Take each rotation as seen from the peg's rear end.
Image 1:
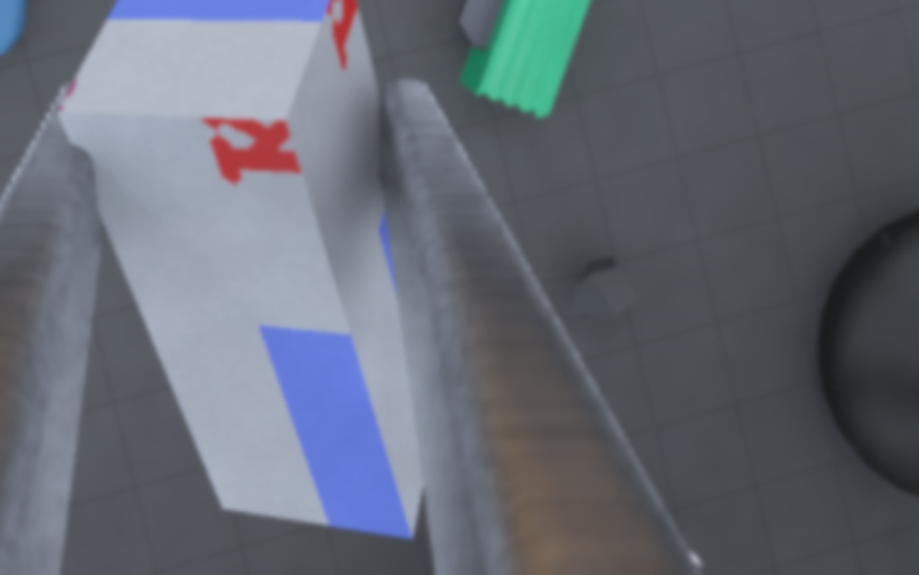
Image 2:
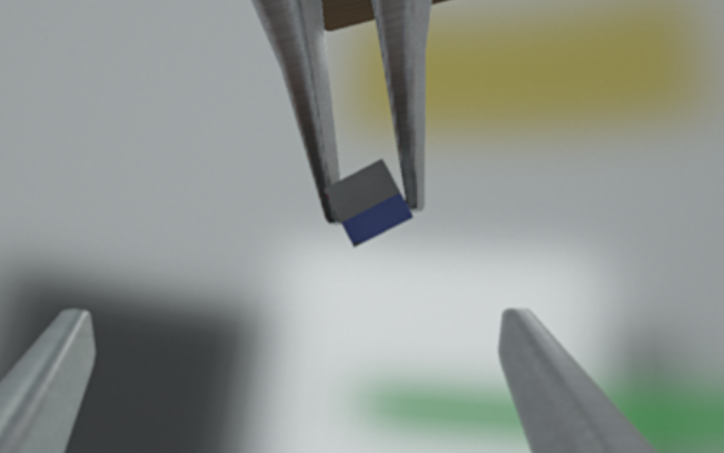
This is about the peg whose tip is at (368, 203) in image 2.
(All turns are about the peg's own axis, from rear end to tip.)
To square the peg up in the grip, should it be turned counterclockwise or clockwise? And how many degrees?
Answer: counterclockwise, 17 degrees
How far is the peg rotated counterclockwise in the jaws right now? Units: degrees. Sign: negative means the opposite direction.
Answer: -17
